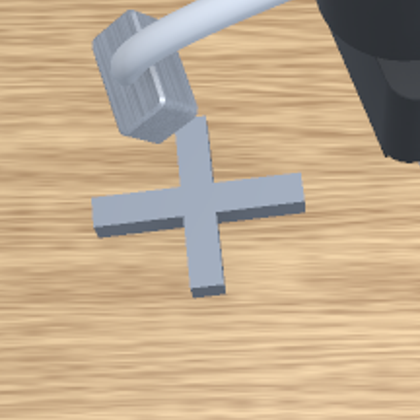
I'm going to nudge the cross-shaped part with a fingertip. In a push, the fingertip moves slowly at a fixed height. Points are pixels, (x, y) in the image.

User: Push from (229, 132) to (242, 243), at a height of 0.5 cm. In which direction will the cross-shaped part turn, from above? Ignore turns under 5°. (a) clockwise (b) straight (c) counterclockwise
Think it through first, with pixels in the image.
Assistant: In the image, it goes mostly down.
The center of mass is at (199, 205).
The push's line passes right of the center of mass.
Pushing down, right of the center of mass, turns it clockwise.
Answer: a
